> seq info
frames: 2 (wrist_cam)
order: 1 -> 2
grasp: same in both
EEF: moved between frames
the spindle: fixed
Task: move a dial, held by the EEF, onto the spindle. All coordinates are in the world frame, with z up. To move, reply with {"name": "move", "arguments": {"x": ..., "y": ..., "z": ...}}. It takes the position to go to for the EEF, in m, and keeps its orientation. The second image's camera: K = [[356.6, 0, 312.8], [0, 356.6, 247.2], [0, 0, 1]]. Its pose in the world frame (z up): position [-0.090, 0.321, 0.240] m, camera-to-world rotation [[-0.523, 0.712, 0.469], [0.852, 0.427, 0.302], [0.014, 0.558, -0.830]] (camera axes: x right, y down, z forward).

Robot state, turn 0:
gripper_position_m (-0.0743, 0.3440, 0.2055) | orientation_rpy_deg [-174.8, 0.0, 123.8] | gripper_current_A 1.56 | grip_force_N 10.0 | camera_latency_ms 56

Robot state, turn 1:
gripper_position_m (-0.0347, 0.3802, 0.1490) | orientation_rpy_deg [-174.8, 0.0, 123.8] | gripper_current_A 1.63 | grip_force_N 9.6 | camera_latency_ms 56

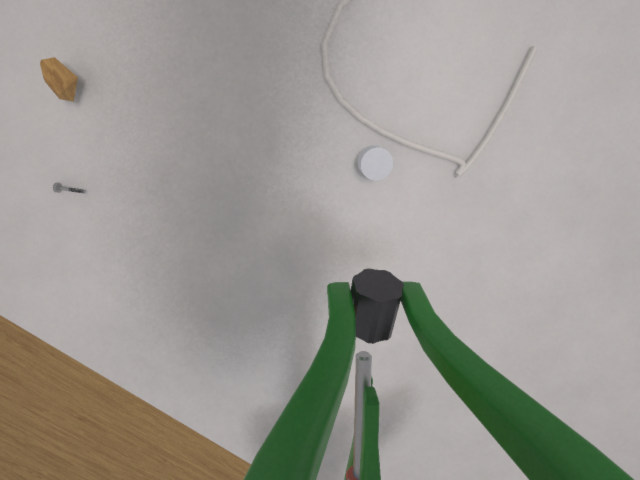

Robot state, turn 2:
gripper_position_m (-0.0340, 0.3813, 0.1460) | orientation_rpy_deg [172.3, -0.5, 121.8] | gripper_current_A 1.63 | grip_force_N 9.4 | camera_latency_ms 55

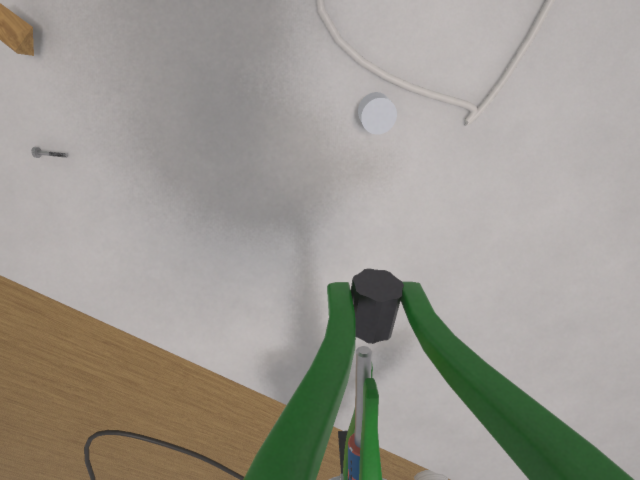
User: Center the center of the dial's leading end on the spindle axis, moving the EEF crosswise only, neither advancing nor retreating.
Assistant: {"name": "move", "arguments": {"x": -0.0331, "y": 0.3798, "z": 0.1463}}

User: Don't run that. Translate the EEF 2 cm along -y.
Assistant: {"name": "move", "arguments": {"x": -0.0340, "y": 0.3613, "z": 0.1460}}
